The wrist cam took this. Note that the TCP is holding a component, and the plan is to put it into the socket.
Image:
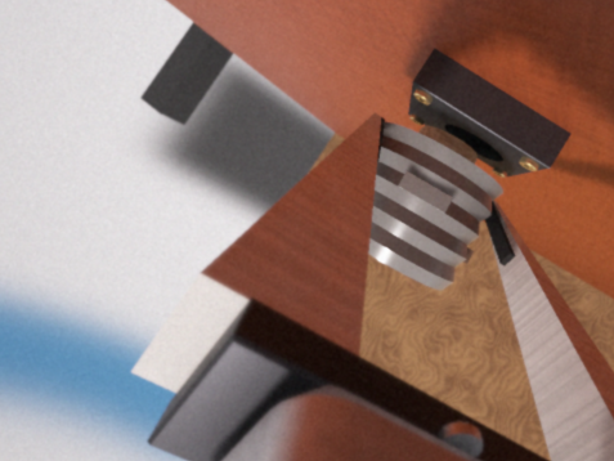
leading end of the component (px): [449, 142]
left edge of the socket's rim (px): [444, 126]
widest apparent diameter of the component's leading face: 61 px
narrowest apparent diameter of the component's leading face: 13 px
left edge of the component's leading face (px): [423, 127]
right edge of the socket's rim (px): [502, 161]
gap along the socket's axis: 4.2 mm
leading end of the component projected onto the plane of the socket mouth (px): [455, 133]
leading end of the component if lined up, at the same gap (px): [467, 152]
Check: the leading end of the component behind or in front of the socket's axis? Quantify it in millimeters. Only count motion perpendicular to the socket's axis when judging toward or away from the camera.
Hard to tell from this view: somewhere between 4.0 mm in front and 7.0 mm behind. A closer look or another angle would help.
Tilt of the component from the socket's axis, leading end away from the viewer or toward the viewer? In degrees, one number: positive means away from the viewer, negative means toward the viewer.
+1
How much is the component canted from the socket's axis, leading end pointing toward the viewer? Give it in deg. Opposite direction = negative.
-1
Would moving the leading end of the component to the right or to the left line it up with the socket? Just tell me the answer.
right
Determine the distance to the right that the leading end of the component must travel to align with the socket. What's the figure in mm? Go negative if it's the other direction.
+8.5
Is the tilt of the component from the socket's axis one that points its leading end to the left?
yes
